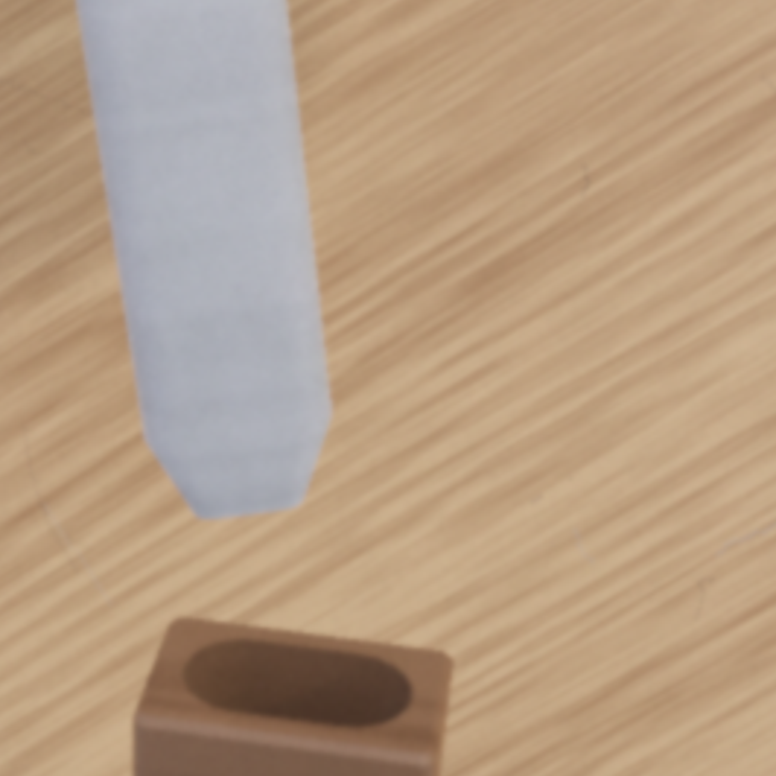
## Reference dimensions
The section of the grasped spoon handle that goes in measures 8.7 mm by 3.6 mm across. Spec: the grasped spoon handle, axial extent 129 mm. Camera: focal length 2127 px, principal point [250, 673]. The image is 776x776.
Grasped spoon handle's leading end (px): [248, 505]
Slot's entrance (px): [297, 682]
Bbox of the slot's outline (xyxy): [182, 639, 412, 727]
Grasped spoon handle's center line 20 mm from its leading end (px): [191, 74]
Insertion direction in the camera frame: [-0.04, 0.82, 0.57]
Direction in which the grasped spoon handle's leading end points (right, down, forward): [0.12, 0.87, 0.48]
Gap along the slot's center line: 10.2 mm
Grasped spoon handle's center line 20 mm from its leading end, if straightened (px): [267, 86]
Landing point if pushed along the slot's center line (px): [240, 683]
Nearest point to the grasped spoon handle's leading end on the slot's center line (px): [308, 503]
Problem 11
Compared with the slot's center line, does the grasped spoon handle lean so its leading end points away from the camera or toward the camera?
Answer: Toward
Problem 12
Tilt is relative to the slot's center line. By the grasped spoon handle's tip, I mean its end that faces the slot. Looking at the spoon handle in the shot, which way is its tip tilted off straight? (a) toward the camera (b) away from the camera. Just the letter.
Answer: a
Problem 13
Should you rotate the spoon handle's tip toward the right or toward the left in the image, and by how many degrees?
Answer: Toward the left, 9°
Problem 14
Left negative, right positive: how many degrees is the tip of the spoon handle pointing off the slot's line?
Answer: 9°
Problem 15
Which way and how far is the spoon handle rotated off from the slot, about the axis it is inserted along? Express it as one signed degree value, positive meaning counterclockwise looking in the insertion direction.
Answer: +14°
